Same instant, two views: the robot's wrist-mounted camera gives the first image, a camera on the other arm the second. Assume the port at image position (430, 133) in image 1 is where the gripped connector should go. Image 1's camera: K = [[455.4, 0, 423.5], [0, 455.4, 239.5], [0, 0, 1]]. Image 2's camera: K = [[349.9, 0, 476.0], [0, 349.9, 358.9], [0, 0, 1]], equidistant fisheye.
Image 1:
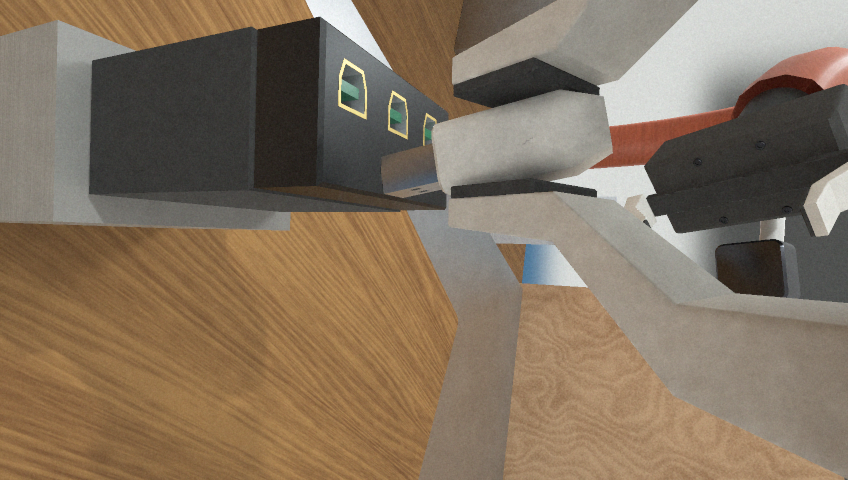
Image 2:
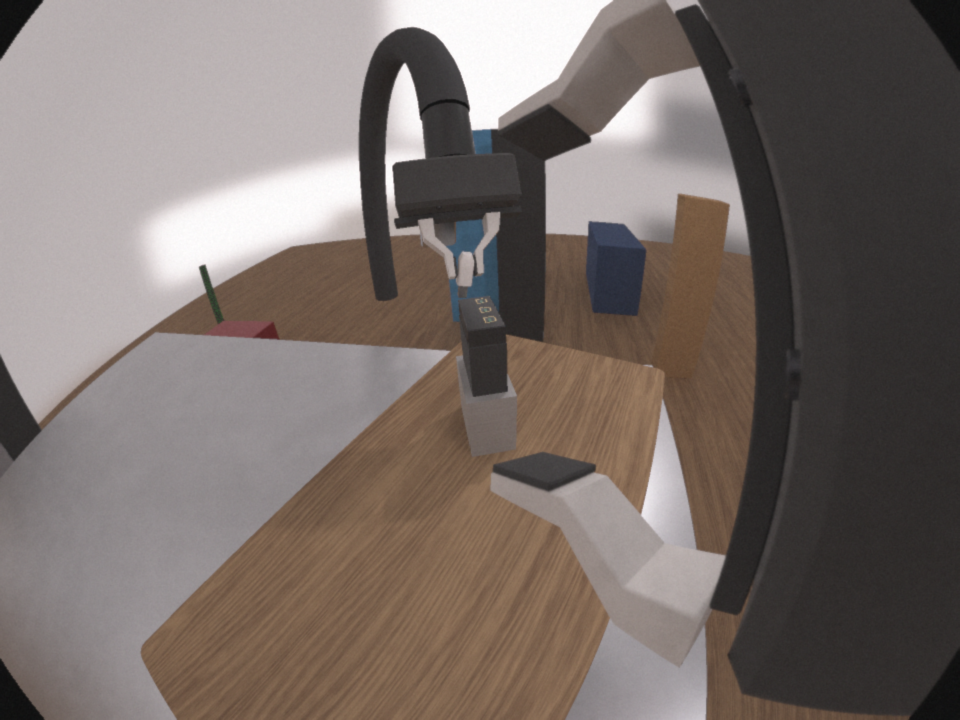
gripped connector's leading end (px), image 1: (390,177)
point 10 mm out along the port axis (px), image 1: (465,130)
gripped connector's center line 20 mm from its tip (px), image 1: (489,153)
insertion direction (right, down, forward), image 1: [-0.92, -0.02, 0.40]
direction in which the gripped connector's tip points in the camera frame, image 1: [-0.91, 0.16, 0.39]
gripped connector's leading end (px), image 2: (462,296)
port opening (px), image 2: (490,319)
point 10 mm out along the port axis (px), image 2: (489,308)
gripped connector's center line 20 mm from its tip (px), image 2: (464,275)
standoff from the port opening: 7.5 mm
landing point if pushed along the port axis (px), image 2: (462,304)
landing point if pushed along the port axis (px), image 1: (357,178)

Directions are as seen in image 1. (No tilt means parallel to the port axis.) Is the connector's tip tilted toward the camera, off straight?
Yes.

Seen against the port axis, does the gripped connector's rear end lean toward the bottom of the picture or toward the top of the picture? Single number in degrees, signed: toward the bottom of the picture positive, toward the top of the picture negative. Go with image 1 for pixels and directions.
-10

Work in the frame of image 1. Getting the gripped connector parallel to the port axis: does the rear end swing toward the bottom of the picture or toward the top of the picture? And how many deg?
10° down

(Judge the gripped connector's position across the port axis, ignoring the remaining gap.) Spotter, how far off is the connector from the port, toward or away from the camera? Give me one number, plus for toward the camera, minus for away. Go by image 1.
+39.7 mm

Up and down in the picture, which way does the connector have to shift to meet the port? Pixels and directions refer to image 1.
Up

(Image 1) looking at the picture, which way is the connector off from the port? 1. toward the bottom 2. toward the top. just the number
1

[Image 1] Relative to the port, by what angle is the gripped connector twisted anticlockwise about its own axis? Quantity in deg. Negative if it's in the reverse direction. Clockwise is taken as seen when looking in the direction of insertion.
0

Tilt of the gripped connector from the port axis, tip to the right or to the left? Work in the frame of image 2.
left

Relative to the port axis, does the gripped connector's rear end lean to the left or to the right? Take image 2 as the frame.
right
